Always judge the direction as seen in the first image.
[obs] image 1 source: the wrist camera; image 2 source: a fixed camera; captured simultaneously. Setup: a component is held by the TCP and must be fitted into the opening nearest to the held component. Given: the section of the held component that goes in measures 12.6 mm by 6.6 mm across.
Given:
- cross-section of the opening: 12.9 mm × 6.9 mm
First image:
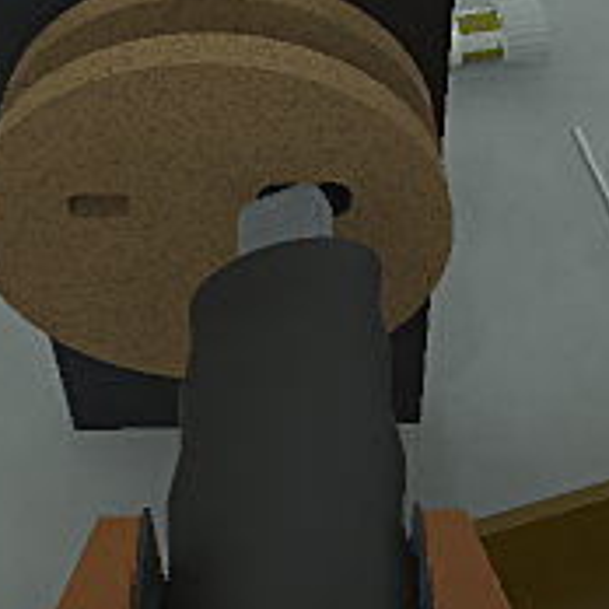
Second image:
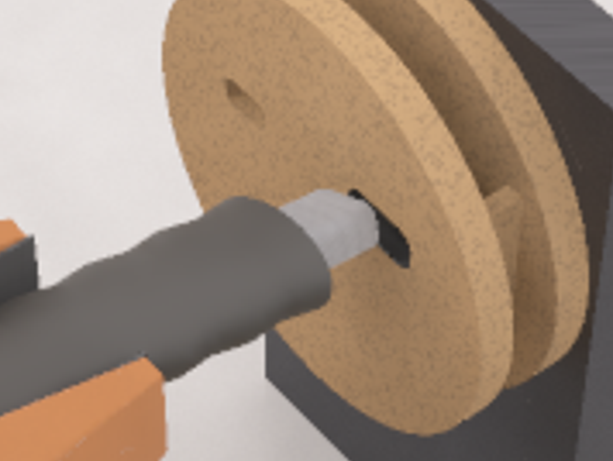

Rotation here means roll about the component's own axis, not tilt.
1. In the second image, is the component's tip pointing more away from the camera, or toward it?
away
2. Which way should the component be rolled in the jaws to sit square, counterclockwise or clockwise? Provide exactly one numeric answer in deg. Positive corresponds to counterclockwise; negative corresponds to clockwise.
-25
